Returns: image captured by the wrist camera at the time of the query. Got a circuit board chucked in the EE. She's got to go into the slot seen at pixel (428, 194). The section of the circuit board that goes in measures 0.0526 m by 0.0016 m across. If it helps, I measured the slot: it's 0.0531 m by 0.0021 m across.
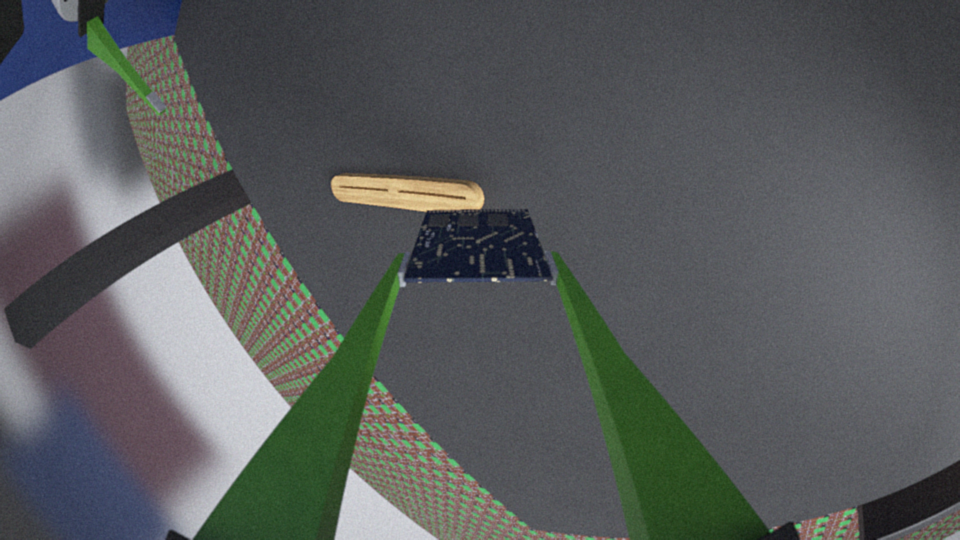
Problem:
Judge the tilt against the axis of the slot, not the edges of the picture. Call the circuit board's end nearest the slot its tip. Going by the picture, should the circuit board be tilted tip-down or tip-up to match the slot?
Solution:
tip-down
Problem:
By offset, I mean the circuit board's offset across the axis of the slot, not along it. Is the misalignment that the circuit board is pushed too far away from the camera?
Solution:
No
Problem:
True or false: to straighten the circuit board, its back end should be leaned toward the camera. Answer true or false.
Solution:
false
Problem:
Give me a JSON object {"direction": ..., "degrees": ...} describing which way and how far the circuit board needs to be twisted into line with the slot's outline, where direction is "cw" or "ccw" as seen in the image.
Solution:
{"direction": "ccw", "degrees": 2.8}
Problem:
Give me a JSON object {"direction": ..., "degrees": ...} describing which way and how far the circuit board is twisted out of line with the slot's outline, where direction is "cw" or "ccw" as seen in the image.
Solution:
{"direction": "cw", "degrees": 2.8}
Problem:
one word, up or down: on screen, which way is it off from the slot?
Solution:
down
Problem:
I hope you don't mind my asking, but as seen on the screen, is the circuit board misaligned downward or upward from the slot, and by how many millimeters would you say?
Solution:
Downward, 22.5 mm
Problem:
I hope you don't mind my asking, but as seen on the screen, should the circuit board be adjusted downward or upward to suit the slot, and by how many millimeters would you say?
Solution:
Upward, 22.5 mm
